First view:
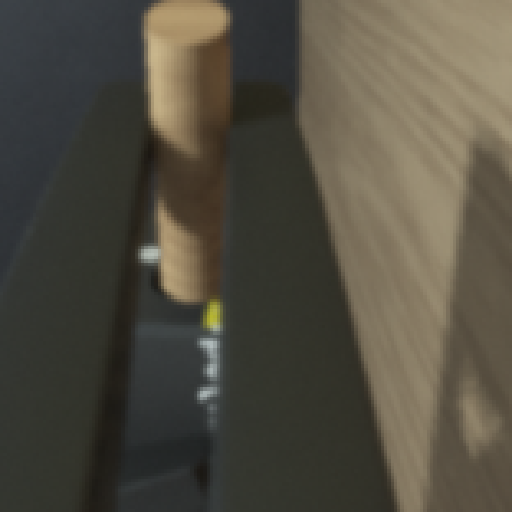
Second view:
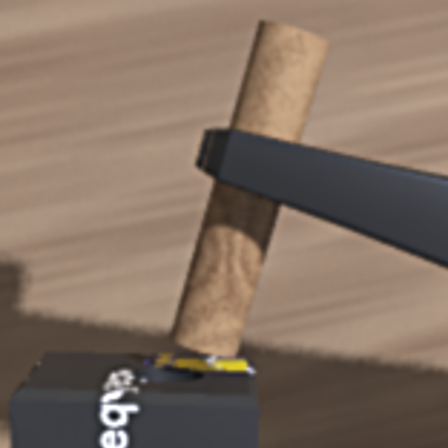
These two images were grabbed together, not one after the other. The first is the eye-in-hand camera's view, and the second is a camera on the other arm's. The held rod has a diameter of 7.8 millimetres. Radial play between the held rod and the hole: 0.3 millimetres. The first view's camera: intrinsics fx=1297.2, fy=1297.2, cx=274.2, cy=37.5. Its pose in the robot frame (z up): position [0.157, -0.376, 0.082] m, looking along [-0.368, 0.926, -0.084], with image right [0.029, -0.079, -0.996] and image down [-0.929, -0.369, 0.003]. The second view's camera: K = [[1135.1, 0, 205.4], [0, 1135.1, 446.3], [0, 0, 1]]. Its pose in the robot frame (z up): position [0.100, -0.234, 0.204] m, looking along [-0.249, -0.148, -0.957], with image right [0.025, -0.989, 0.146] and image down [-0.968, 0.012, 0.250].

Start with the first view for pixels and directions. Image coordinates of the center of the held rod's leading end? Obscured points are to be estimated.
(197, 276)
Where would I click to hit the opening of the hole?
(186, 279)
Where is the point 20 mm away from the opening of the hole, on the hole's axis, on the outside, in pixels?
(182, 120)
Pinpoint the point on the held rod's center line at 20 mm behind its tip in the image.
(191, 138)
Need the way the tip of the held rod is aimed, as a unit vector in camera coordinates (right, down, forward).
[-0.01, 0.81, 0.59]
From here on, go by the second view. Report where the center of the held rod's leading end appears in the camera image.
(202, 346)
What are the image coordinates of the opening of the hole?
(167, 374)
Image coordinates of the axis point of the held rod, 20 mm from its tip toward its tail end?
(253, 171)
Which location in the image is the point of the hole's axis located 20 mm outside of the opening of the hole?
(171, 190)
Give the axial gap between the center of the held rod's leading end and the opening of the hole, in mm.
3
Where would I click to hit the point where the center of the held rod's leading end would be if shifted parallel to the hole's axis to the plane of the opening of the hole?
(201, 371)
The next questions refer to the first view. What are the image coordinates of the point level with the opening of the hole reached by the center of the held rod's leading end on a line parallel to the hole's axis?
(197, 298)
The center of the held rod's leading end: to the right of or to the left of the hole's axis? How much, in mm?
1 mm right
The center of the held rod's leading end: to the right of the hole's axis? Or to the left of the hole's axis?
right
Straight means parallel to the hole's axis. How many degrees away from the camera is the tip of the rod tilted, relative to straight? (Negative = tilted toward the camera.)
15°
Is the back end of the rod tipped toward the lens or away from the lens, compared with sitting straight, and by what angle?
Toward the lens, 15°
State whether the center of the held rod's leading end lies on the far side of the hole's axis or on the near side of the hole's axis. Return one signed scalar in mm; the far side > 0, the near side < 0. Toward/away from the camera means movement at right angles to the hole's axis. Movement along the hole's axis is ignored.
-4
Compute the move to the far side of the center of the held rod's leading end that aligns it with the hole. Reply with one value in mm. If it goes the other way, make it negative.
4
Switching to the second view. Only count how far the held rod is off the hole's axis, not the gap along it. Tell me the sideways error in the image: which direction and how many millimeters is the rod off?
Right, 4 mm
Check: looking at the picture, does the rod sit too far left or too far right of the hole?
Too far right
